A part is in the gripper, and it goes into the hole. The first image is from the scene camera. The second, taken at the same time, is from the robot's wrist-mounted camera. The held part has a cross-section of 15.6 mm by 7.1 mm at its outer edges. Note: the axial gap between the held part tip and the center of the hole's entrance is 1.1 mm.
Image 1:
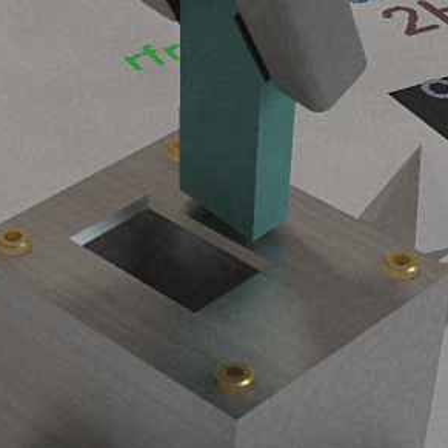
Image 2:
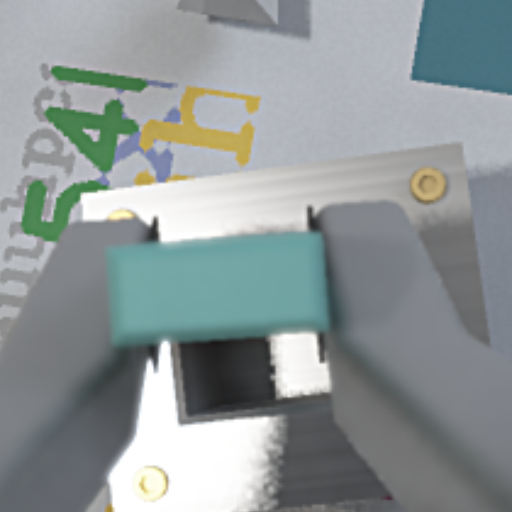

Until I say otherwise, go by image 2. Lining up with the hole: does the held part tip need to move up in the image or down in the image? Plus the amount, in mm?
Down, 13.2 mm

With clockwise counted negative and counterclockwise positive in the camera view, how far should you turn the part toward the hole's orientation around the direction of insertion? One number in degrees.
+3°

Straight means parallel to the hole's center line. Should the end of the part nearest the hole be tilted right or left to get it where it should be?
right

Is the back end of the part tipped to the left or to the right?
right

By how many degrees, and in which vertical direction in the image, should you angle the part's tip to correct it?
7° down

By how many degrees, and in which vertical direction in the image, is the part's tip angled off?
7° up
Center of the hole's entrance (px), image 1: (170, 251)
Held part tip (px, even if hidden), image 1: (232, 208)
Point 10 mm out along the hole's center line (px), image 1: (172, 193)
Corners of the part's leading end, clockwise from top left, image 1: (188, 193), (213, 178), (277, 223), (252, 240)
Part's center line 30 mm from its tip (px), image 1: (238, 44)
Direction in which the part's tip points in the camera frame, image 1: [0.02, 0.67, 0.75]
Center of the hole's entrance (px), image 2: (259, 356)
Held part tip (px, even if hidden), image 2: (246, 260)
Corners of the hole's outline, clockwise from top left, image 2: (173, 316), (334, 295), (347, 398), (184, 417)
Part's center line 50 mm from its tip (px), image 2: (229, 277)
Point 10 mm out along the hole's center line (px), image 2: (250, 357)
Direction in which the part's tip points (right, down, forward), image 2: [-0.02, -0.03, 1.00]
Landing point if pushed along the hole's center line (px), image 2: (247, 261)
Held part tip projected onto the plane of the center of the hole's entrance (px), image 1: (232, 214)

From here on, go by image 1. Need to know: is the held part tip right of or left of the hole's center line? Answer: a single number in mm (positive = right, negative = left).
+8.7

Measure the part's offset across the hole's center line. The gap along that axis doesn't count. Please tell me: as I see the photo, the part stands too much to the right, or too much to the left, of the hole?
Too much to the right
